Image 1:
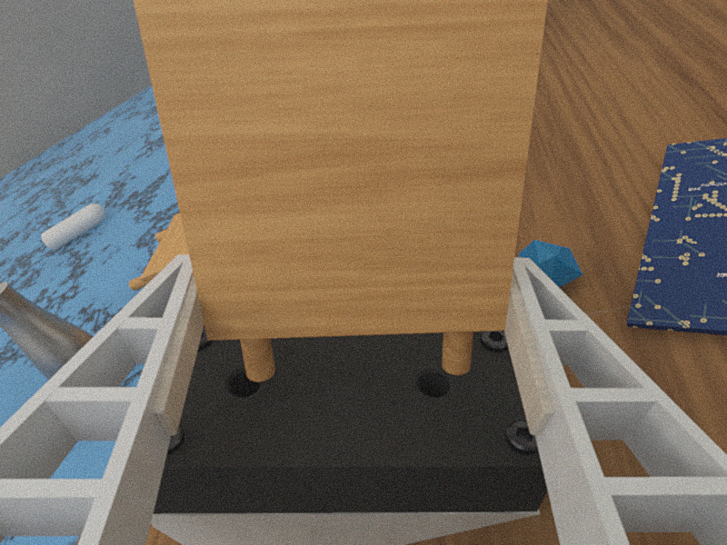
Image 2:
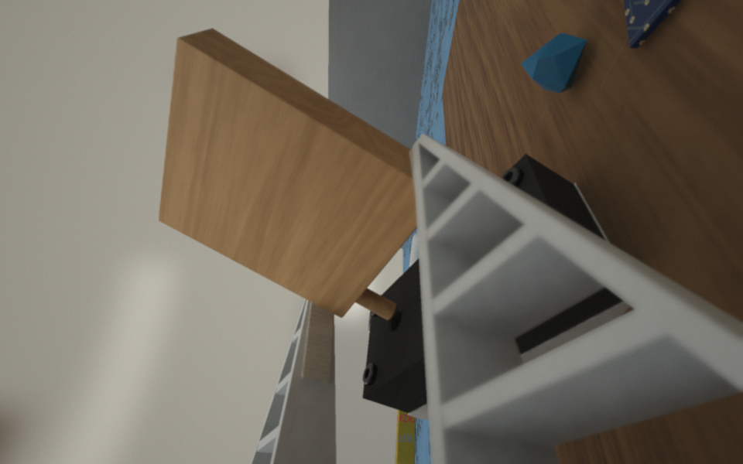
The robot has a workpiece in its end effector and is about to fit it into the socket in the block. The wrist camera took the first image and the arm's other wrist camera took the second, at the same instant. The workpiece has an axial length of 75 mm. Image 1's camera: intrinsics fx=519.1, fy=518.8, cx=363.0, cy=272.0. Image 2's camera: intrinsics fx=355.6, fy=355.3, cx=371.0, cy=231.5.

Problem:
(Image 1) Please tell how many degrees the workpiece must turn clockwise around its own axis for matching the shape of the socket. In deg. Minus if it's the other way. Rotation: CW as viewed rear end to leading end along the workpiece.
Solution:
0
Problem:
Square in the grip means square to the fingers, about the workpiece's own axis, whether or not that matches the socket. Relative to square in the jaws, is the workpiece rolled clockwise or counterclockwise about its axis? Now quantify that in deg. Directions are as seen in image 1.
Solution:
0°
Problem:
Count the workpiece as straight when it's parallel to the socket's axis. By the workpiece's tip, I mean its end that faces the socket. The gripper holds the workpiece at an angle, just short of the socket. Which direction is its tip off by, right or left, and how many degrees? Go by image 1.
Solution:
Right, 3 degrees
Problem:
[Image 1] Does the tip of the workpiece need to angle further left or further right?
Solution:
Further left
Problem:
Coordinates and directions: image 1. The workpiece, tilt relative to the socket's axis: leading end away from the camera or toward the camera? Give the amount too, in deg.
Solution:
Toward, 10°
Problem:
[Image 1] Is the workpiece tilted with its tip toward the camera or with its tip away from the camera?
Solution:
It's tilted 10° with its tip toward the camera.
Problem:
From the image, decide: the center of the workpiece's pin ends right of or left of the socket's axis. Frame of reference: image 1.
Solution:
Right
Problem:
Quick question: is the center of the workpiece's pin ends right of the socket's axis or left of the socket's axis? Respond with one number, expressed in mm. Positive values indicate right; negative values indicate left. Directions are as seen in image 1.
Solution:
4
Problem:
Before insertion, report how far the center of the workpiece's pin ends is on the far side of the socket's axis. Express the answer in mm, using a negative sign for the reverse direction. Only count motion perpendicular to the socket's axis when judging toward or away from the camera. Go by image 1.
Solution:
0
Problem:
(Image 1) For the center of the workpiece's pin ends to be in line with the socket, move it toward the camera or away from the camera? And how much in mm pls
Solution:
0 mm
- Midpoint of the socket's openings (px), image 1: (339, 382)
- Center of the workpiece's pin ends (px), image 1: (358, 371)
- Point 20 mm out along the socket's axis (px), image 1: (339, 314)
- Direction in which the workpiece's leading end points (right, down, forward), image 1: [0.03, 0.87, 0.49]
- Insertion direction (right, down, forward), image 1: [-0.02, 0.77, 0.63]
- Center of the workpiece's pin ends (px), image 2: (427, 277)
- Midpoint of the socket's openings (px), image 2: (431, 289)
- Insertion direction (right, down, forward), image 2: [0.87, 0.42, 0.28]
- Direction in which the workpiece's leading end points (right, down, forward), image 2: [0.86, 0.49, 0.12]
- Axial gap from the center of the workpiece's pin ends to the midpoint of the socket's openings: 4 mm
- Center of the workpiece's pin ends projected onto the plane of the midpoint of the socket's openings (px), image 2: (439, 283)
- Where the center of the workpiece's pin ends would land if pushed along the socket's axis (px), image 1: (358, 383)
